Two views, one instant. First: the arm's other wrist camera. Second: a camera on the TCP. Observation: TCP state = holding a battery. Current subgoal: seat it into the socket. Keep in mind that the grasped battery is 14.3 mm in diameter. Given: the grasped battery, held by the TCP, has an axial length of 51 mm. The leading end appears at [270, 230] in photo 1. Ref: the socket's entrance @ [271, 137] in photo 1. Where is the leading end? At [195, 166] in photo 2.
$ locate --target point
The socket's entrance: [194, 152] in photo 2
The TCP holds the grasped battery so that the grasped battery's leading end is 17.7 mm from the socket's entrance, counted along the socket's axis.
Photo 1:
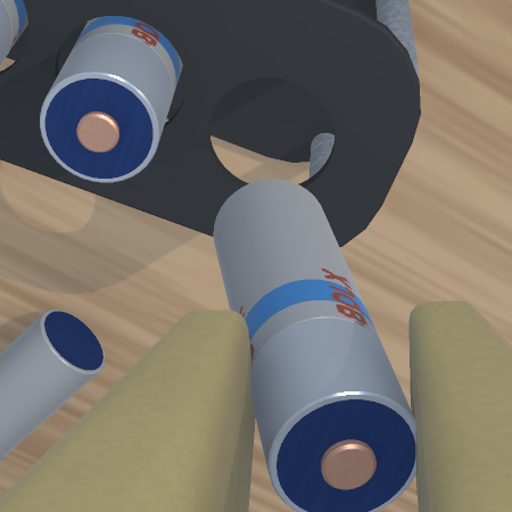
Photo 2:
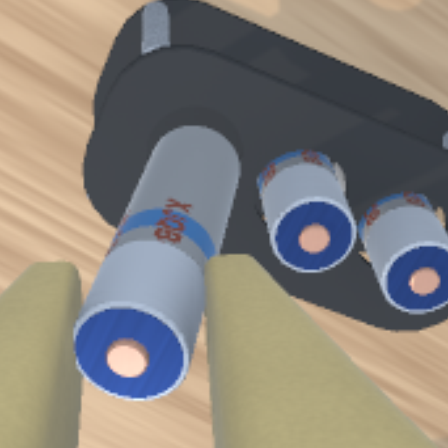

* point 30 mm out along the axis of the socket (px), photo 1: [258, 243]
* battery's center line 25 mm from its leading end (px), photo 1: [302, 327]
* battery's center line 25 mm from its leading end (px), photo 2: [167, 245]
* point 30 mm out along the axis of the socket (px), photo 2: [201, 229]
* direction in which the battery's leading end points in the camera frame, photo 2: [0.18, -0.53, 0.82]
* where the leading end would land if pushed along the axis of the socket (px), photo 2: [191, 126]
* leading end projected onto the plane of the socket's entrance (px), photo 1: [276, 171]

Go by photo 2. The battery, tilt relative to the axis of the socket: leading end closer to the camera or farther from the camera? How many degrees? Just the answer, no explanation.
1.5° closer

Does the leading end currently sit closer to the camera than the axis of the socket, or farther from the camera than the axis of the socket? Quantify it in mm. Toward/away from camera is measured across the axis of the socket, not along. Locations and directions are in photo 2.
4.9 mm closer

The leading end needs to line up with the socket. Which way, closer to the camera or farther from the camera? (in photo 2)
farther

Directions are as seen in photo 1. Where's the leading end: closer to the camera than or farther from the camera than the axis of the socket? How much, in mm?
4.8 mm farther

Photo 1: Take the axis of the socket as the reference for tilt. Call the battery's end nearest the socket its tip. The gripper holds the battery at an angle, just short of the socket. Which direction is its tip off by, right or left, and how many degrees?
Left, 10.5 degrees

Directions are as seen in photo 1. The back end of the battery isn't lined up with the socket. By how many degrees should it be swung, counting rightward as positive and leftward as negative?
-10.5°

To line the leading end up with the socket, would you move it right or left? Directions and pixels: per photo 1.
left

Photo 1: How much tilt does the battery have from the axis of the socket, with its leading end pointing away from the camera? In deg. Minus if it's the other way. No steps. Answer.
+4.2

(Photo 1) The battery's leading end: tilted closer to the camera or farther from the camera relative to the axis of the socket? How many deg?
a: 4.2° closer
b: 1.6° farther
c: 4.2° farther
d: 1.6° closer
c
